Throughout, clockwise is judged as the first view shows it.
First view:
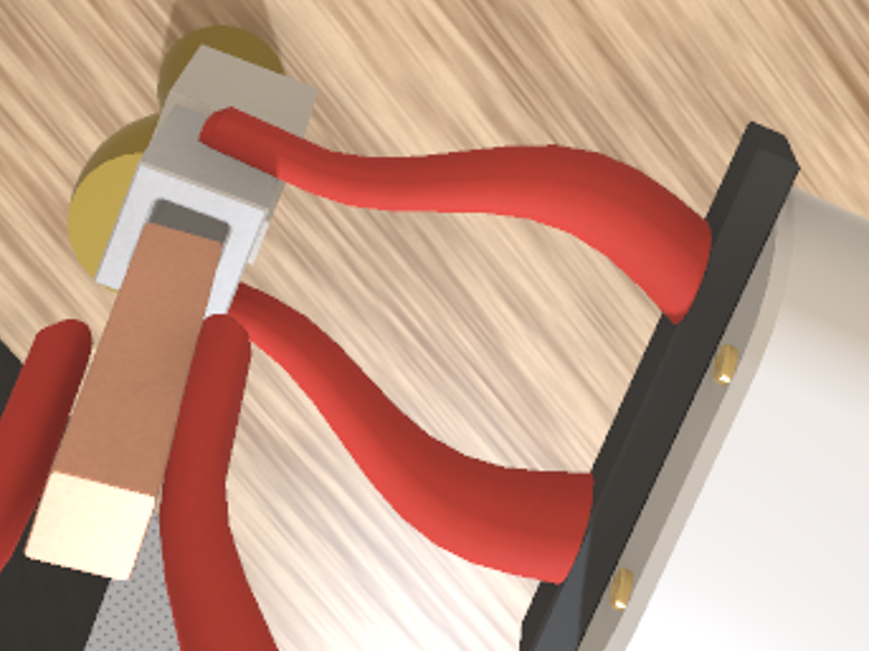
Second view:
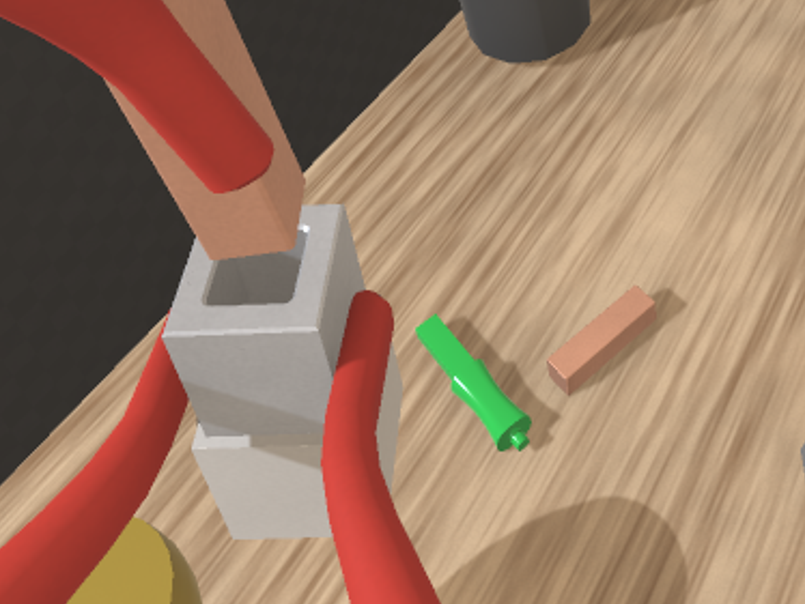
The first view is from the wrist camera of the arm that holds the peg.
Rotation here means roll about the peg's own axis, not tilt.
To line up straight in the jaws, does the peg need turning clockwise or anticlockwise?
Anticlockwise
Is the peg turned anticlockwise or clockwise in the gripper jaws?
Clockwise
